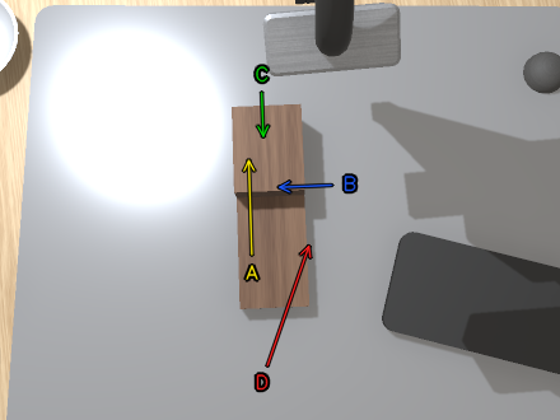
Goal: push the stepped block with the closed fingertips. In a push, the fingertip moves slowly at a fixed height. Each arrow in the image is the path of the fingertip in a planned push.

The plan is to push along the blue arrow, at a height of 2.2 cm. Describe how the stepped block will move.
It slides along with almost no turn.
